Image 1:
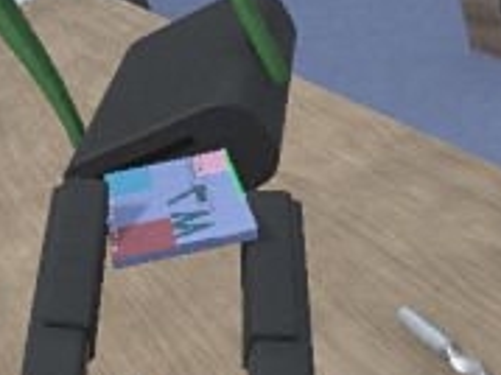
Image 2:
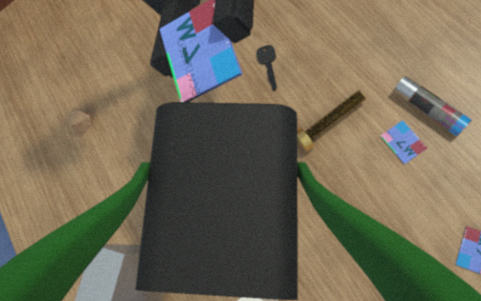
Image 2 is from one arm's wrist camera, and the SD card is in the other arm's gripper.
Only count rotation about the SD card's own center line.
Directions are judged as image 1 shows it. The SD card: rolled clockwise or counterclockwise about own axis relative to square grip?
Counterclockwise
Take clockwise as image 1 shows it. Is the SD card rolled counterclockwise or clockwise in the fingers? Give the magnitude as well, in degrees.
Counterclockwise, 14°
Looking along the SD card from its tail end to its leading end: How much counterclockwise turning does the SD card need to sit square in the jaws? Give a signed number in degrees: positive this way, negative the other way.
-14
